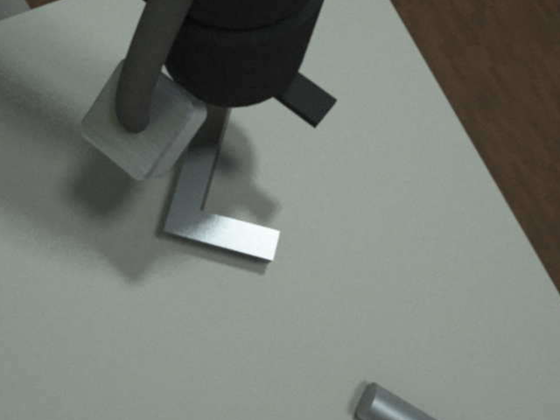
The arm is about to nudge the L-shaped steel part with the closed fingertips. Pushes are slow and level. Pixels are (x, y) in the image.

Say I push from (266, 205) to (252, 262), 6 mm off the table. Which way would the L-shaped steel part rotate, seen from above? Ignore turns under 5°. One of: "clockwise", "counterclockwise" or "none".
clockwise
